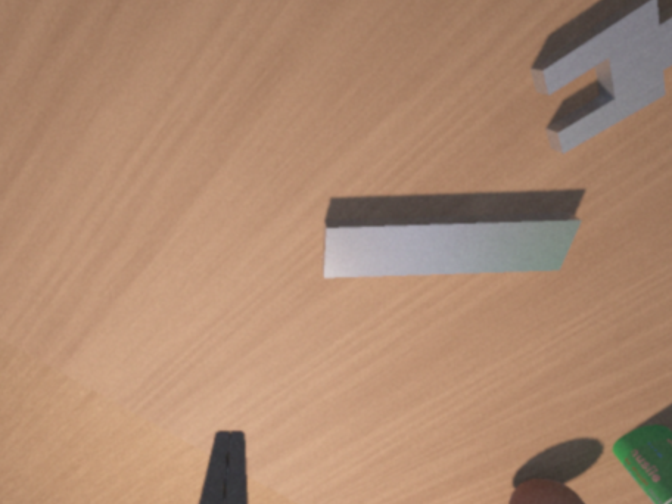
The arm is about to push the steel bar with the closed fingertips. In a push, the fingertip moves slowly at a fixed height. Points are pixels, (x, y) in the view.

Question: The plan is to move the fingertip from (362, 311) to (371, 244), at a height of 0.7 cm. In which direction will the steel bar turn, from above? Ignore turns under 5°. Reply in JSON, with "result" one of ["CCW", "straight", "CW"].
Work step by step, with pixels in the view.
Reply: In the view, it goes mostly up.
The center of mass is at (443, 245).
The push's line passes left of the center of mass.
Pushing up, left of the center of mass, turns it clockwise.
Answer: {"result": "CW"}
